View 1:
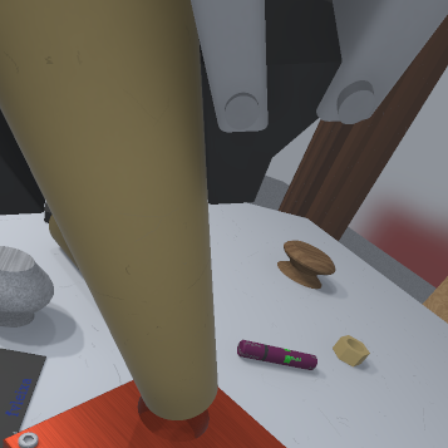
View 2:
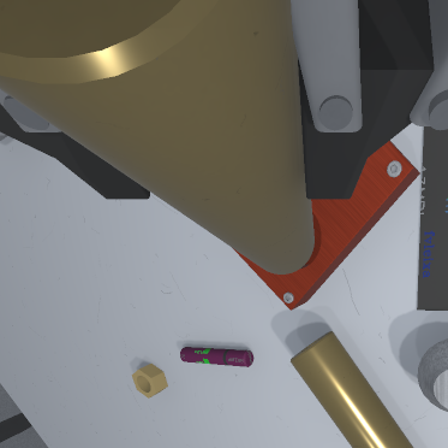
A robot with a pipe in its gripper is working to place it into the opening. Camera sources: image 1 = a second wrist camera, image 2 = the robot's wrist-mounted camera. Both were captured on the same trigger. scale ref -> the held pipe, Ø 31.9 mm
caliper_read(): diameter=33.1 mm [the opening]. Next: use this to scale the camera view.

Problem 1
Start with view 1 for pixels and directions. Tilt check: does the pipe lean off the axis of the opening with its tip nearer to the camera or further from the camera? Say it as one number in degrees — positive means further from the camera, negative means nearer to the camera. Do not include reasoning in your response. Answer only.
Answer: +22

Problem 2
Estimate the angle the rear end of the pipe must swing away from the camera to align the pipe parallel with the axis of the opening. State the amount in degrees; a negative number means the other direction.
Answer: +22

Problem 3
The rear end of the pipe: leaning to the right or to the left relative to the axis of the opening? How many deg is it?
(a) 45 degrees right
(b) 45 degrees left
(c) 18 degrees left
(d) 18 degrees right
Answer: c

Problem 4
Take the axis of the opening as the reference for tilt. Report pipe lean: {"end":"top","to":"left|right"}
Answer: {"end":"top","to":"left"}
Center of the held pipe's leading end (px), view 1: [179, 385]
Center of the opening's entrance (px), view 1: [174, 410]
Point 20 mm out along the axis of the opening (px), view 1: [188, 380]
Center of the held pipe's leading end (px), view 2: [280, 239]
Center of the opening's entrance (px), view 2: [292, 236]
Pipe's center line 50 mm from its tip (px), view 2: [260, 205]
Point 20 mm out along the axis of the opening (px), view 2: [271, 239]
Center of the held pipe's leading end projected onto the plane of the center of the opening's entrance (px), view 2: [296, 237]
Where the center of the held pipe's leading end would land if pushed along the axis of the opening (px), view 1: [169, 408]
